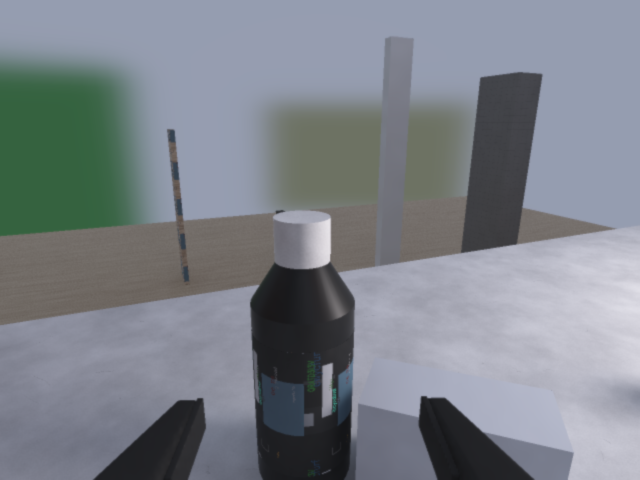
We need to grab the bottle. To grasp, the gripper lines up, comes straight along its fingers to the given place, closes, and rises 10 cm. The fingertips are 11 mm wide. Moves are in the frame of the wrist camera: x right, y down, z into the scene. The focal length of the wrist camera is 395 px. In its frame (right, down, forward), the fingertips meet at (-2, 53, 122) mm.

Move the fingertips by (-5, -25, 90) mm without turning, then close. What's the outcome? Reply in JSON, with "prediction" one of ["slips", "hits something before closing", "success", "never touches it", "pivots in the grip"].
{"prediction": "success"}

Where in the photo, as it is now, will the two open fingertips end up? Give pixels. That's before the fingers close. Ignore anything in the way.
(245, 292) and (368, 291)

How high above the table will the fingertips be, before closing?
103 mm

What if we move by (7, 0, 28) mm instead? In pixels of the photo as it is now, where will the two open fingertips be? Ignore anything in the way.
(244, 380) and (418, 378)

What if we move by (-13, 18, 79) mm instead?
(224, 378) and (354, 377)

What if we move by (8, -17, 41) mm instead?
(253, 328) and (413, 327)

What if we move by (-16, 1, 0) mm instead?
(153, 417) and (368, 414)
